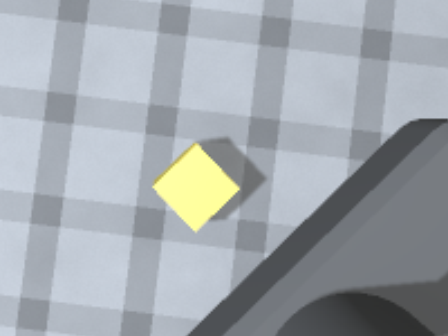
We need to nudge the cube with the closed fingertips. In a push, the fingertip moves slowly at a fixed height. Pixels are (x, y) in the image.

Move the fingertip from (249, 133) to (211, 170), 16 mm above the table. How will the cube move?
It slides along with almost no turn.
